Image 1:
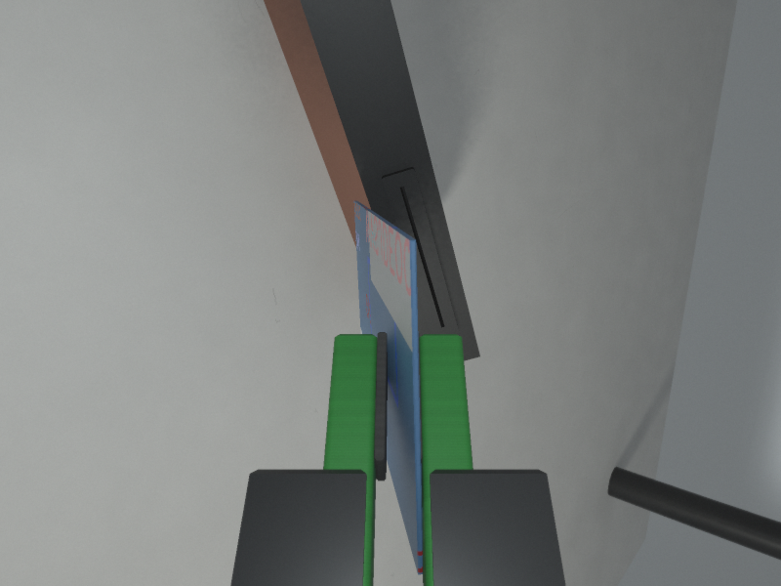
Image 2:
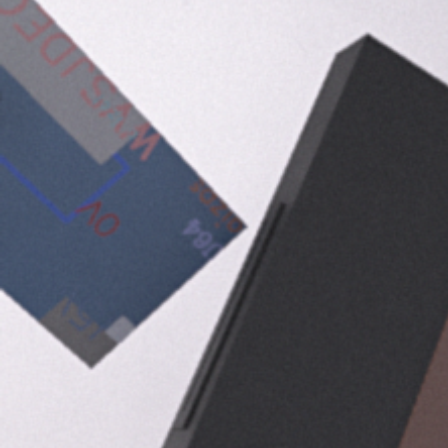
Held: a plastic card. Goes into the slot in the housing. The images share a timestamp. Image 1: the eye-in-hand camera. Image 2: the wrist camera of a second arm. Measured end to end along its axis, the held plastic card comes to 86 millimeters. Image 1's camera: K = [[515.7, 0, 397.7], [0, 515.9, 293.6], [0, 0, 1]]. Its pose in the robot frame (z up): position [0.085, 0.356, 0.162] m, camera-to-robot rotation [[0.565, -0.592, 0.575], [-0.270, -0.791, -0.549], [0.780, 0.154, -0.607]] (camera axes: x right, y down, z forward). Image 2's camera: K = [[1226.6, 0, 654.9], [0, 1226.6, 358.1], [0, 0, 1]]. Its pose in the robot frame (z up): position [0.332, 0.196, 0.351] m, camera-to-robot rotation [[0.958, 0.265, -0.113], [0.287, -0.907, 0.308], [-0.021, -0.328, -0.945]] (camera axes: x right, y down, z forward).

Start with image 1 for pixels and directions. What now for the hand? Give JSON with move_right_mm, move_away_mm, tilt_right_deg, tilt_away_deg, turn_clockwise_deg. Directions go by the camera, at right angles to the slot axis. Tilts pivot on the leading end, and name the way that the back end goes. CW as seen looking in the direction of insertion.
{"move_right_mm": 21.2, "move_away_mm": -0.5, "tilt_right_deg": -7, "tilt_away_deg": 19, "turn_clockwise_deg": -17}
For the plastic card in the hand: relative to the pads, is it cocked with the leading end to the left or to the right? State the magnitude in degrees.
10 degrees left
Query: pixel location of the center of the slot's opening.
[424, 263]
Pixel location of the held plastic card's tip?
[359, 289]
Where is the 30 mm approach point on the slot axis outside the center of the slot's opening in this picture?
[438, 317]
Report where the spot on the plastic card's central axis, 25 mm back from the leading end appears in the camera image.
[369, 311]
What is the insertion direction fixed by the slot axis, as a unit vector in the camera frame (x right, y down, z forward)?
[-0.09, -0.55, 0.83]
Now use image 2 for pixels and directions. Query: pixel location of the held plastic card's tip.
[171, 296]
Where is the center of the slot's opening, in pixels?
[226, 312]
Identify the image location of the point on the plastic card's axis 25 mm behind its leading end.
[99, 227]
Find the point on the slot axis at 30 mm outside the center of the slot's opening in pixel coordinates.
[110, 257]
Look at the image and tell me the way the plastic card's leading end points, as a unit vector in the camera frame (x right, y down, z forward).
[0.50, 0.67, 0.55]
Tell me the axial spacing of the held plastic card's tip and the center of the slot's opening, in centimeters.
0.90
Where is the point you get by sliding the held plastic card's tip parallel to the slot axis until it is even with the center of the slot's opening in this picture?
[203, 311]
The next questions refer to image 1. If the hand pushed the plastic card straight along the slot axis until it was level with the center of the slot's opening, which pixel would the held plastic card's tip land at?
[359, 274]
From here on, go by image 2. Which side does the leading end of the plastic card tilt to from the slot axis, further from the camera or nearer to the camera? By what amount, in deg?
6 degrees further
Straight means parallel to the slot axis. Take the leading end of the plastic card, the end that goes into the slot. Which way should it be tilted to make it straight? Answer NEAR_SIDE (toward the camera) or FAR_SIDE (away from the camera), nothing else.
NEAR_SIDE
